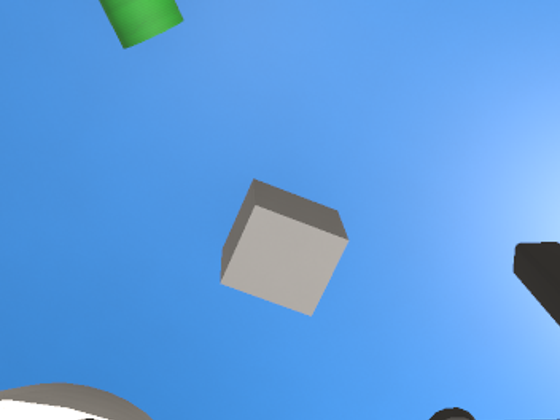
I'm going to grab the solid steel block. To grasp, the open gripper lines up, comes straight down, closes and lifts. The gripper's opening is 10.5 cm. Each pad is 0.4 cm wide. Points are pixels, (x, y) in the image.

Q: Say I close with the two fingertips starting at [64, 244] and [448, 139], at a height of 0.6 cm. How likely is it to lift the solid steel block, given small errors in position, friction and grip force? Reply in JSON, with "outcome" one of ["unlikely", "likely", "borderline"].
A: {"outcome": "unlikely"}
